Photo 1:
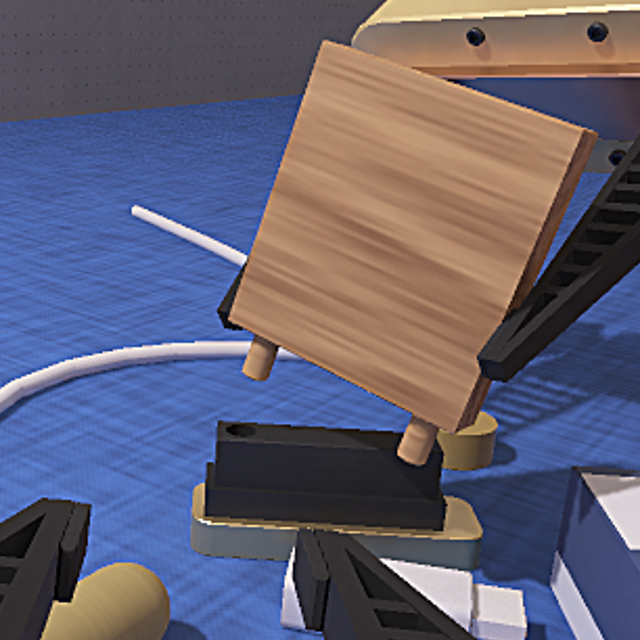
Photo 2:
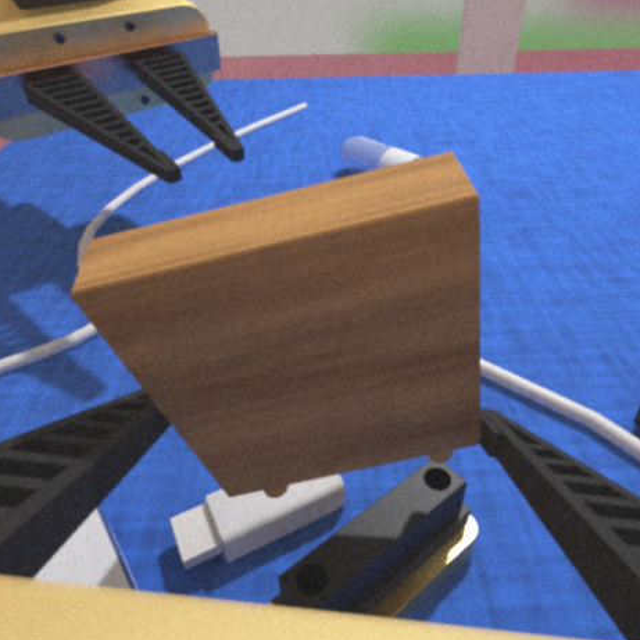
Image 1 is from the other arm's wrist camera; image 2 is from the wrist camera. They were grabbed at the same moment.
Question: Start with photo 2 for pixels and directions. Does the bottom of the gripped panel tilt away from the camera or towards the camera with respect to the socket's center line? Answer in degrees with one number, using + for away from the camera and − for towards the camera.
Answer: +10
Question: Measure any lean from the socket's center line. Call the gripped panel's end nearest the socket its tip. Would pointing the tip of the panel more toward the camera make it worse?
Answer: No
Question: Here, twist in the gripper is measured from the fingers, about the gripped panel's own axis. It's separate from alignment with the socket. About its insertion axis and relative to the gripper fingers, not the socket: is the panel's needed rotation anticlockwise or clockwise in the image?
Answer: clockwise
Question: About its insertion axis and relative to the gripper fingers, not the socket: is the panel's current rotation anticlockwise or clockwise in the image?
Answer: anticlockwise
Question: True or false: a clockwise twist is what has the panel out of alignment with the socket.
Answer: True
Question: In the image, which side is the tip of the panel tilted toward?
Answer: Right
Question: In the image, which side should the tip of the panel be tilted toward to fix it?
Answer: Left
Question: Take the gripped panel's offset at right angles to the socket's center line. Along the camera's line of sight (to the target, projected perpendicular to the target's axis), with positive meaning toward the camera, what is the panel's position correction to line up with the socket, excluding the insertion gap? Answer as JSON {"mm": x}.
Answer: {"mm": 9}
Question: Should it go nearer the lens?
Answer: Yes
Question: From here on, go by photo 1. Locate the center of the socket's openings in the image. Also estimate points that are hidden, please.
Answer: (328, 435)
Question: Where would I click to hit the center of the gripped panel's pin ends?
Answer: (329, 416)
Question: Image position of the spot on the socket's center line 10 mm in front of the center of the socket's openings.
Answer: (332, 398)
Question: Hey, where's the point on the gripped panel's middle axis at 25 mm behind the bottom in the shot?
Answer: (366, 320)
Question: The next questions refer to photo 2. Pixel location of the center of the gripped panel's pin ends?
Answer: (357, 469)
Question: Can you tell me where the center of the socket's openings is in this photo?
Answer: (379, 524)
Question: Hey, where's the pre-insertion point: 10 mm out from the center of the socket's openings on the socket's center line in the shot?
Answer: (381, 502)
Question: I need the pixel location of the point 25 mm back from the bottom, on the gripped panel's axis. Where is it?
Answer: (338, 417)
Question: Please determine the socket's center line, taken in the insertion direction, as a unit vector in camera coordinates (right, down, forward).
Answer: [0.01, 0.80, 0.59]
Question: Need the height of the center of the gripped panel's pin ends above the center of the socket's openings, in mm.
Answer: 10
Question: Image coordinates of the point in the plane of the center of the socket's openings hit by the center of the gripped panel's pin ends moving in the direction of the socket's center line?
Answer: (357, 492)
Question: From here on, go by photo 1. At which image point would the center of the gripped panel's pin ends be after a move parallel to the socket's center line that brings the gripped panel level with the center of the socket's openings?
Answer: (325, 453)
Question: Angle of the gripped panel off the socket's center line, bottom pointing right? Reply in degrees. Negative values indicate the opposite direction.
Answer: -14
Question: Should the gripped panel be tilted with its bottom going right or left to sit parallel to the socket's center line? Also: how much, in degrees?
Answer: 14 deg right
